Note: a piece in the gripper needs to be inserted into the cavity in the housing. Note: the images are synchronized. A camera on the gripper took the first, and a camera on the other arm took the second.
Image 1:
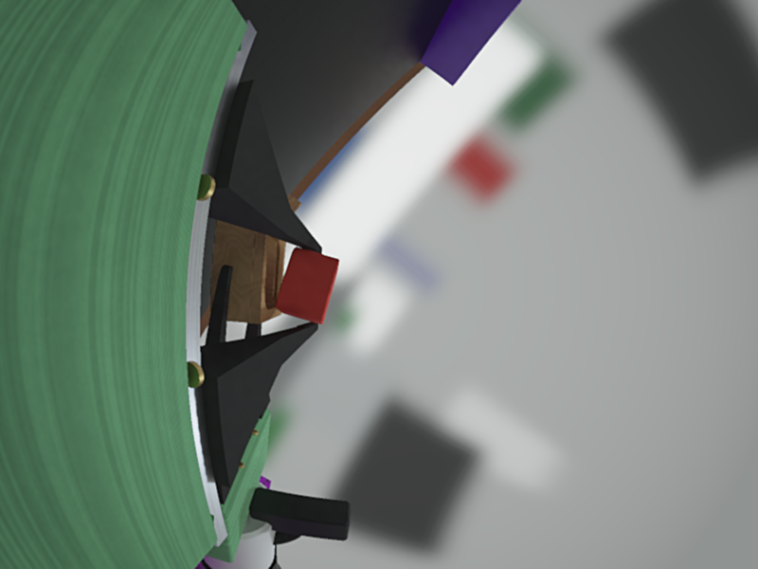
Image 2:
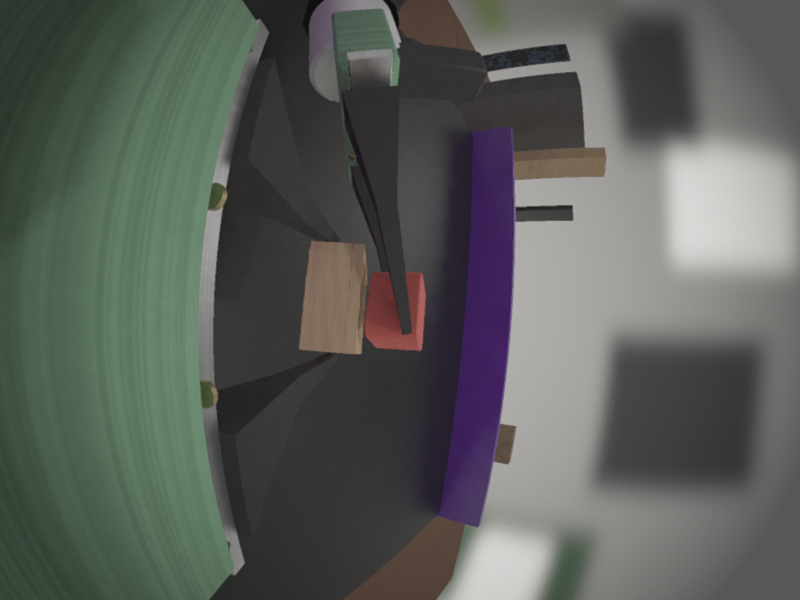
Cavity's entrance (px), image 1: (275, 270)
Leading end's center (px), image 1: (287, 281)
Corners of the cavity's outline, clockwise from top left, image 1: (270, 231), (283, 242), (279, 302), (265, 306)
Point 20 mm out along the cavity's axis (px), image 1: (315, 272)
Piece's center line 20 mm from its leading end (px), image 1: (326, 292)
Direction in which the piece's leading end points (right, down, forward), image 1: [-0.95, -0.27, -0.12]
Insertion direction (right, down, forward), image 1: [-0.99, -0.06, -0.13]
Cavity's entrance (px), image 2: (362, 305)
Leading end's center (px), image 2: (374, 311)
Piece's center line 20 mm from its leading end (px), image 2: (416, 313)
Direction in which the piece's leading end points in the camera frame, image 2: [-0.99, -0.04, 0.15]
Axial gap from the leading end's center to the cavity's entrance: 6 mm
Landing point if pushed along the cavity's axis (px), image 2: (361, 310)
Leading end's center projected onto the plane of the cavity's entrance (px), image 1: (275, 280)

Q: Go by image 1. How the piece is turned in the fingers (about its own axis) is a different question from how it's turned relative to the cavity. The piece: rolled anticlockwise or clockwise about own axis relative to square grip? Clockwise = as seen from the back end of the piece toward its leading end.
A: Clockwise

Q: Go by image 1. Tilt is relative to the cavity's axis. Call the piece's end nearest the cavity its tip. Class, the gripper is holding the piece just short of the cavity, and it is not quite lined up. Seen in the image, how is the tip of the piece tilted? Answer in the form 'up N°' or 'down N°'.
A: up 12°

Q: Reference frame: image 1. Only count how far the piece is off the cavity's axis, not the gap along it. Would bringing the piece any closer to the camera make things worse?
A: No

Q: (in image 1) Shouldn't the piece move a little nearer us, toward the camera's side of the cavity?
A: Yes

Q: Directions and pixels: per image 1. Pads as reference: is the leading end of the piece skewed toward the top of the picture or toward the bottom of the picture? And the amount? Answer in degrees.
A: Up, 12°

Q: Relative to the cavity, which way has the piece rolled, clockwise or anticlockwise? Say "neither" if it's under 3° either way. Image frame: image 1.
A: Clockwise

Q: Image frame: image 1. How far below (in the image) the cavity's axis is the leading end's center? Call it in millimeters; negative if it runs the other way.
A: 5

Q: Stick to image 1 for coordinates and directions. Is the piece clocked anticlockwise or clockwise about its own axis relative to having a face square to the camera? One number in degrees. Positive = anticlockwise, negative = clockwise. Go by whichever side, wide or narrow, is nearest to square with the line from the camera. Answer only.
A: -9

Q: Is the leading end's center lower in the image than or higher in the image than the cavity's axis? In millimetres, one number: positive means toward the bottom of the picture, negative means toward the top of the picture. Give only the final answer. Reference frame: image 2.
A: 2

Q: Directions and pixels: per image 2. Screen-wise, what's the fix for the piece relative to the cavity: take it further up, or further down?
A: Take it further up on the screen.
